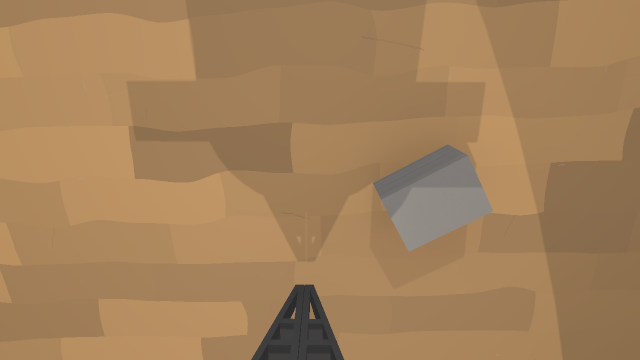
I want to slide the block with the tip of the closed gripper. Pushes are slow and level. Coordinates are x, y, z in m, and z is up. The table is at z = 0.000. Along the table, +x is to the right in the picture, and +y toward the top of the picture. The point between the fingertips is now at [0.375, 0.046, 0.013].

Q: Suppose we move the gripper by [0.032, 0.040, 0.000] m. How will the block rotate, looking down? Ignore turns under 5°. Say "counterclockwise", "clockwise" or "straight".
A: clockwise

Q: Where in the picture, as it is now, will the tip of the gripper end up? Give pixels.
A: [391, 194]
